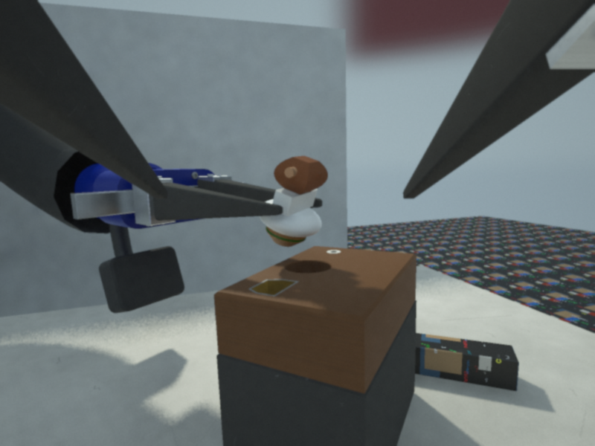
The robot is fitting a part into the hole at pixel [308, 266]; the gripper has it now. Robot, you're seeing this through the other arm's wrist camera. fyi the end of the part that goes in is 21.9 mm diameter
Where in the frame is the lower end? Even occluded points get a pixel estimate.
(283, 241)

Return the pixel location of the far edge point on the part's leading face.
(284, 237)

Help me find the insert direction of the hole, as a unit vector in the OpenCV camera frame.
[0.03, 0.99, 0.16]

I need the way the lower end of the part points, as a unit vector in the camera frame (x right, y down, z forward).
[-0.26, 0.89, 0.37]

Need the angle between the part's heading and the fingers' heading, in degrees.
110

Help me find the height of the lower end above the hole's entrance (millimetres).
11.1

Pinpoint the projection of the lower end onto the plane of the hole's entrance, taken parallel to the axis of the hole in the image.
(284, 261)

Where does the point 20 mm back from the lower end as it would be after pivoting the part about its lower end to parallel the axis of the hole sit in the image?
(282, 204)

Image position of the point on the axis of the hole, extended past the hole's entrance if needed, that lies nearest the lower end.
(307, 244)

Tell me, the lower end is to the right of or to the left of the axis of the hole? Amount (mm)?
12.4 mm left

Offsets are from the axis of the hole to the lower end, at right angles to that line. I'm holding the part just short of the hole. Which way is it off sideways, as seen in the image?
Left.

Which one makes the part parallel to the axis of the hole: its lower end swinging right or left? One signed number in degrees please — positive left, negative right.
-17

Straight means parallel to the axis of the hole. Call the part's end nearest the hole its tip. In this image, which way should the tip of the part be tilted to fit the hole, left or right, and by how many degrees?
Right, 17 degrees

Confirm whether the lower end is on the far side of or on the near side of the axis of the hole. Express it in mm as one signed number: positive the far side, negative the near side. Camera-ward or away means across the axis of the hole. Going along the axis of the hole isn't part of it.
10.1

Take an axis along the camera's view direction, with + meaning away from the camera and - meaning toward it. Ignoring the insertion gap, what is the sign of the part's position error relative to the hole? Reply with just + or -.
+

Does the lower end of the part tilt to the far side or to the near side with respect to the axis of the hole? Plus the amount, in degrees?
13 degrees to the far side

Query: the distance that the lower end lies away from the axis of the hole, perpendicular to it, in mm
16.0
